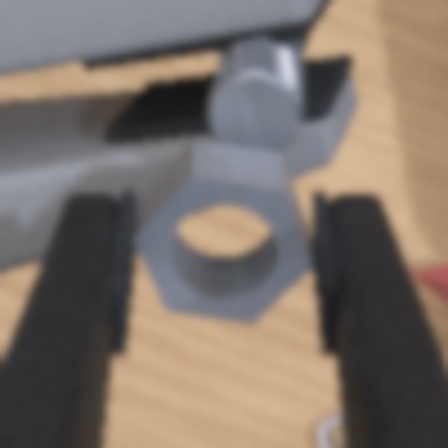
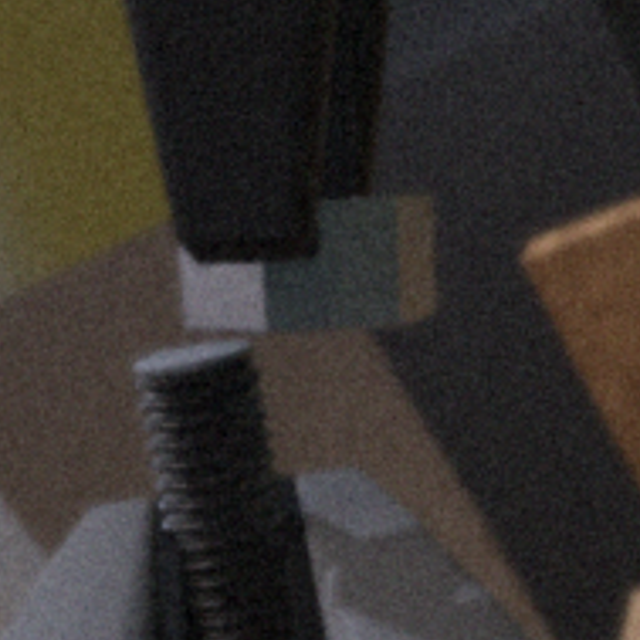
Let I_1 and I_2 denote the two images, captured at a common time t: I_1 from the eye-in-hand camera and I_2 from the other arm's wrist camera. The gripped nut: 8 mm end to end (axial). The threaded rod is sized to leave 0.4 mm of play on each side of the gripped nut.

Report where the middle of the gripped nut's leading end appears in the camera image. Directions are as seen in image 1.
(223, 212)
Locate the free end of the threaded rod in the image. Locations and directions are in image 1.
(255, 118)
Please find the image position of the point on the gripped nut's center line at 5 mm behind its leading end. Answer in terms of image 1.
(223, 235)
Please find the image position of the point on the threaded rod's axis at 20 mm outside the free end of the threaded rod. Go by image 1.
(247, 190)
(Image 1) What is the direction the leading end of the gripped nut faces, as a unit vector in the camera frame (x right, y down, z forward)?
[0.00, -0.49, 0.87]
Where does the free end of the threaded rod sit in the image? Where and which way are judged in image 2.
(193, 353)
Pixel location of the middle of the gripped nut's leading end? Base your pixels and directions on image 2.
(312, 322)
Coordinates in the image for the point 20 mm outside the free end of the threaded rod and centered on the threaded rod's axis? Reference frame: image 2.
(142, 79)
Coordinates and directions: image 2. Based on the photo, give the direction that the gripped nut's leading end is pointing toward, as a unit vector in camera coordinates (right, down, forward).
[0.05, 0.96, 0.26]
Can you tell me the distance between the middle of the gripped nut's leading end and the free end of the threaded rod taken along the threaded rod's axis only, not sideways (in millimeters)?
1.5 mm
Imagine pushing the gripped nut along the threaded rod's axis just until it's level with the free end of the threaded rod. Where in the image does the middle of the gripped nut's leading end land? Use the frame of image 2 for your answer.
(315, 342)
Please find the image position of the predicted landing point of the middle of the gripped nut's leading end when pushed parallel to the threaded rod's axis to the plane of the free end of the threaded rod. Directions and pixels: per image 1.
(224, 206)
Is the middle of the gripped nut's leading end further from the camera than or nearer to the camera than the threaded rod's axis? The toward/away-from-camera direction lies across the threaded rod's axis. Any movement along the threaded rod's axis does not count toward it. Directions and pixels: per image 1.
Further
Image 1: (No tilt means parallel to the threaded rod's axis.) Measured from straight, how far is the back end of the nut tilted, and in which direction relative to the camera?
5.5°, away from the camera
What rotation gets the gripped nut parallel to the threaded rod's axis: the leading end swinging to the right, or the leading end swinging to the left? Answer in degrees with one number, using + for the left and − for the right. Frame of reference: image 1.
-3.7
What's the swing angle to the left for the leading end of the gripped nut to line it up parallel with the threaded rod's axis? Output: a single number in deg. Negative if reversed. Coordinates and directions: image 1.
-3.7
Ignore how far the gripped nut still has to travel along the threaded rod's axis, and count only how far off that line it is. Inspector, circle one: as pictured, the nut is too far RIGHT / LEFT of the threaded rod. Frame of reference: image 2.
Right
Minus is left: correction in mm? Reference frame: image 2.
-9.1 mm
